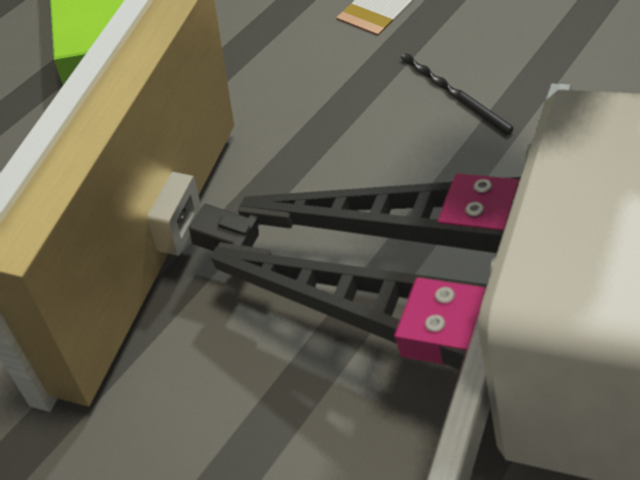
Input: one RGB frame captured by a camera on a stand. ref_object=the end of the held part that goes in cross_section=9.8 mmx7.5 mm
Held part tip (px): (198, 223)
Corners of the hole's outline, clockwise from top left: (190, 193), (195, 211), (181, 238), (176, 220)
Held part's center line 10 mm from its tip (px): (231, 234)
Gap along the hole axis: 0.36 cm
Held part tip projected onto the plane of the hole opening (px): (186, 220)
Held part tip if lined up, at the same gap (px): (198, 218)
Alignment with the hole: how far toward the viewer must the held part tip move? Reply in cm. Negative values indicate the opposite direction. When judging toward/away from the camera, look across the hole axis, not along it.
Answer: 0.07
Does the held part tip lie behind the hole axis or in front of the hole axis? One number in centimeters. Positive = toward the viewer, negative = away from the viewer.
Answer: -0.07
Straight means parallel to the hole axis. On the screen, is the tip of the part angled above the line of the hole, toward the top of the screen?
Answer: Yes
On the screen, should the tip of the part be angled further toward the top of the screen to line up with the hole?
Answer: No
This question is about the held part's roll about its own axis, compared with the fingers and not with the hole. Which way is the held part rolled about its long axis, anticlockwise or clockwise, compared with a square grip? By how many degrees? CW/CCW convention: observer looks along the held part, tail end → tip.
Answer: 0.0°
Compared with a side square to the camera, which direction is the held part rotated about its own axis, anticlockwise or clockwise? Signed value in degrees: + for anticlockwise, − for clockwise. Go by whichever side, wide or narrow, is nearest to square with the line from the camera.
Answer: -33.8
